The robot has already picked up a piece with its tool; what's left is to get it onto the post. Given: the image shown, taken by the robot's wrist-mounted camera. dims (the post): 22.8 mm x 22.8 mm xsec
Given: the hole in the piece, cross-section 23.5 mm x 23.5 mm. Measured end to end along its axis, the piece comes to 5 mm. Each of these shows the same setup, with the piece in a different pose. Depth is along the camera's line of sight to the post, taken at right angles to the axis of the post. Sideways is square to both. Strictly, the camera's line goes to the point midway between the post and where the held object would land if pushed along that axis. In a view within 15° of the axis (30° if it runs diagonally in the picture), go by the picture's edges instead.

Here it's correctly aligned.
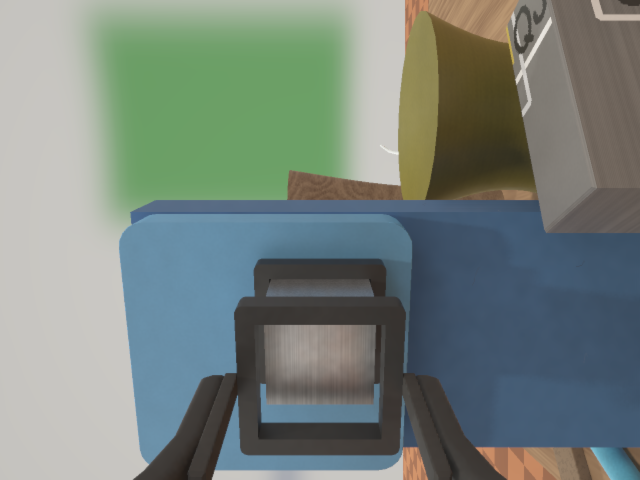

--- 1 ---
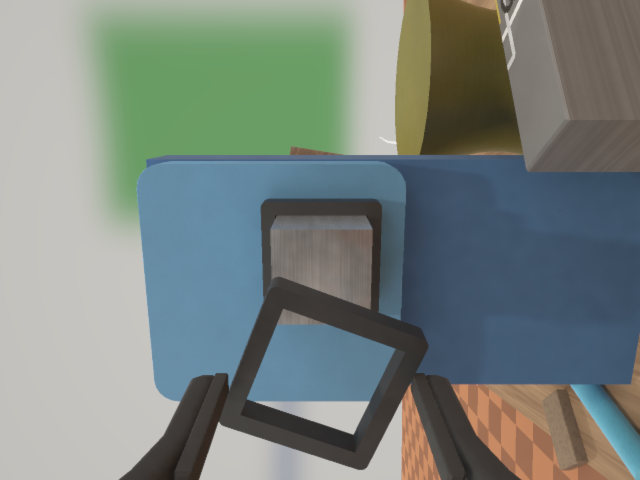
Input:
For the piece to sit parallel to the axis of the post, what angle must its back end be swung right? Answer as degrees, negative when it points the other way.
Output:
-0.1

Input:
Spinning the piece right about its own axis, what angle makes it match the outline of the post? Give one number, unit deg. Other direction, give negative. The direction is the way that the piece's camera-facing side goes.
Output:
-21.5

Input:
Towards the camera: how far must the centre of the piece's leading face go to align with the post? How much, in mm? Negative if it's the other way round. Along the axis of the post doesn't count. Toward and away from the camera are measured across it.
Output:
+12.1

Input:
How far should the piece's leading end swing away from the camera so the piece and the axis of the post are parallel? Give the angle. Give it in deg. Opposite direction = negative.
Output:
+2.8

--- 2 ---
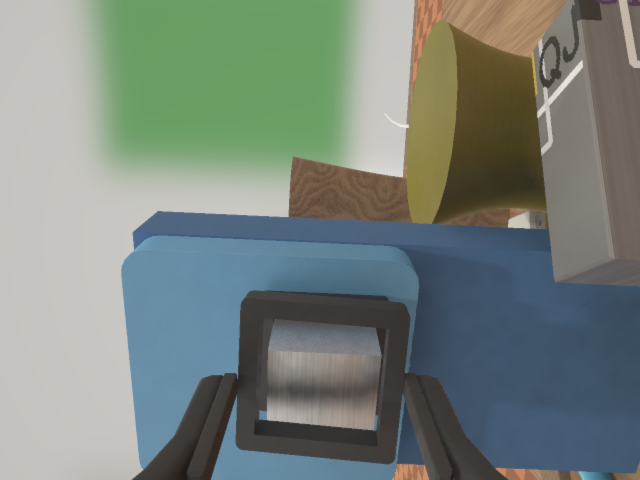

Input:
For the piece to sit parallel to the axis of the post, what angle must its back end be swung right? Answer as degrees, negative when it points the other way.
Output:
+3.2

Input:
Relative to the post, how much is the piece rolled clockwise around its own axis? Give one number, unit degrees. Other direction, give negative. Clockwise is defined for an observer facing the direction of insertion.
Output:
+0.8

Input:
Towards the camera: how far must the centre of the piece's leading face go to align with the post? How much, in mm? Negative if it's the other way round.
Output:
-9.5

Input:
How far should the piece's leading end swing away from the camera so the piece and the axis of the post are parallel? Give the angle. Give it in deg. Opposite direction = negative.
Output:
-8.3

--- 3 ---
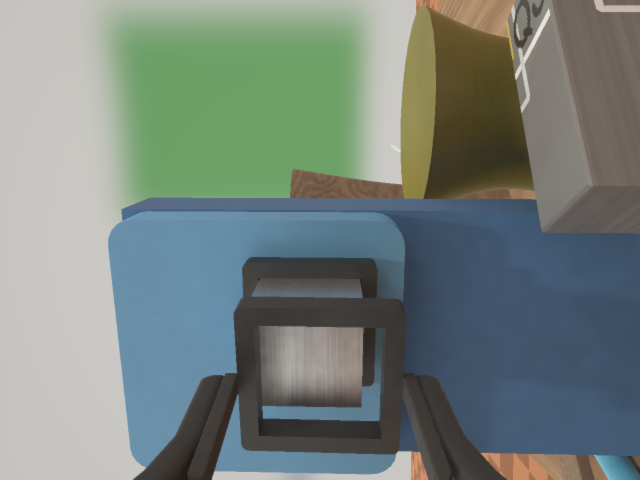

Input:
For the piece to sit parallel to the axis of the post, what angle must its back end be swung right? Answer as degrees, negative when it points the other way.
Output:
+0.4

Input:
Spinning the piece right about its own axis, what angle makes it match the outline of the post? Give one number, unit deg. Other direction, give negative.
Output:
0.0

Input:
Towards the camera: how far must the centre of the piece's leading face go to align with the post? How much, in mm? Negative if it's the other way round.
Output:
+0.4

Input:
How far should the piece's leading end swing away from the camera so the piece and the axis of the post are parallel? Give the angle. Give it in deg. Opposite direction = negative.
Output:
+3.3

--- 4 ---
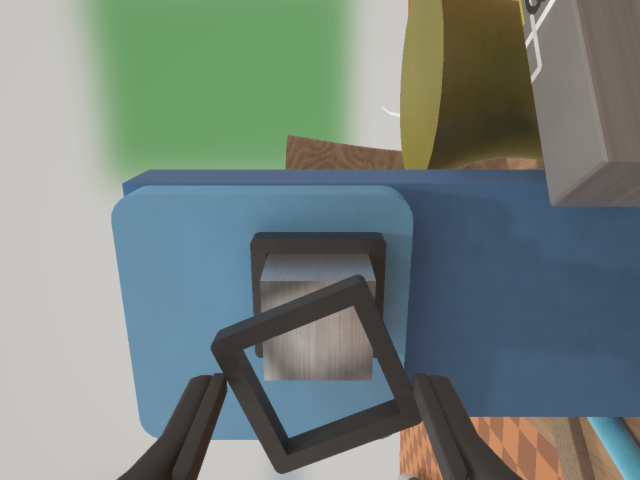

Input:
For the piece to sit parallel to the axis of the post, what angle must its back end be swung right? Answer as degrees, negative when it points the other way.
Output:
+0.3

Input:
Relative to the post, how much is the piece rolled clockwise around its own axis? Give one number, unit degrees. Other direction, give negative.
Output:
-23.4

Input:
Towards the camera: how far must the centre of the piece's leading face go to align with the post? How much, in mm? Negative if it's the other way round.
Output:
+4.8

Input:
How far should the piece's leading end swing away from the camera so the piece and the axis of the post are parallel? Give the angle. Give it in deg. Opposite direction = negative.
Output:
-4.2

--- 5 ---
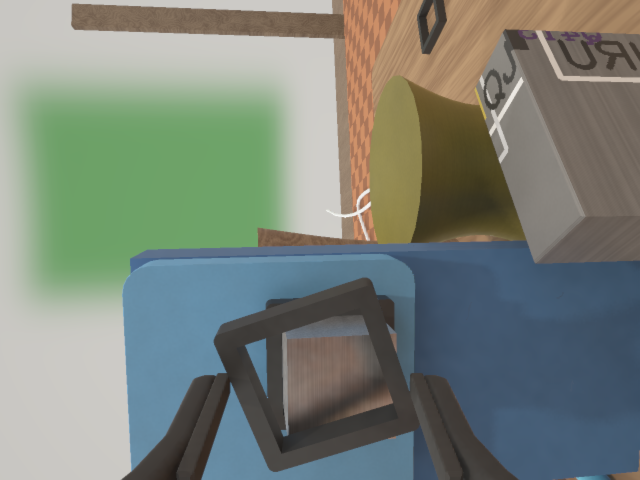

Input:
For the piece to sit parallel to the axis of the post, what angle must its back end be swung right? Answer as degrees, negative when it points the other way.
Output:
+10.0

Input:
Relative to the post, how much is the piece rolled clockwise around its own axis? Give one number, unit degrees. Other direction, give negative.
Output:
-19.2

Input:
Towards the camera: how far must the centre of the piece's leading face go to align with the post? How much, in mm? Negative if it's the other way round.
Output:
-7.7

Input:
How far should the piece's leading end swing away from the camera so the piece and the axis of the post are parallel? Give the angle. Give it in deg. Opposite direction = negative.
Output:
+5.0

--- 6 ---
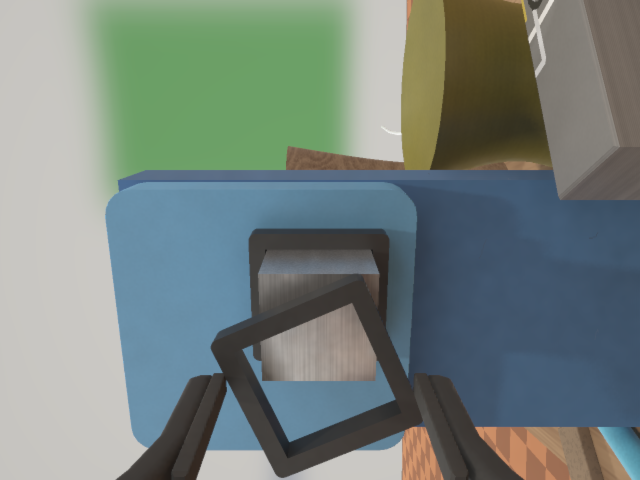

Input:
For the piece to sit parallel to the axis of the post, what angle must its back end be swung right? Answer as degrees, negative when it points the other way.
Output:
+0.2

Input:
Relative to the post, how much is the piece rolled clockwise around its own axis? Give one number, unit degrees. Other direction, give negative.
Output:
-24.0

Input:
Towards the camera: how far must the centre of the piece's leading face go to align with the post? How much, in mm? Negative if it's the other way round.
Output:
+7.9

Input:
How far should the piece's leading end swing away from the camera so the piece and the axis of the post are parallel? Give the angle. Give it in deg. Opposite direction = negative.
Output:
-4.8

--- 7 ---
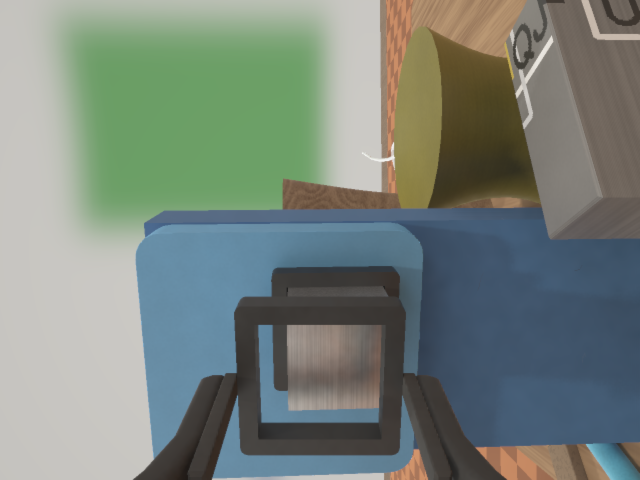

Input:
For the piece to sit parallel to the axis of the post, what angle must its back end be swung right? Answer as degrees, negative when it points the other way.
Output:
+2.8

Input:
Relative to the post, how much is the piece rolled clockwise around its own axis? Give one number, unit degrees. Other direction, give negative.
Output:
0.0

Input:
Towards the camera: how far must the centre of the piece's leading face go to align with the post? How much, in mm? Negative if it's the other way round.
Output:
-3.1

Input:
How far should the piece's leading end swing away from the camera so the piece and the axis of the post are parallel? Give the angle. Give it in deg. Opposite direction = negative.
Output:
+0.4
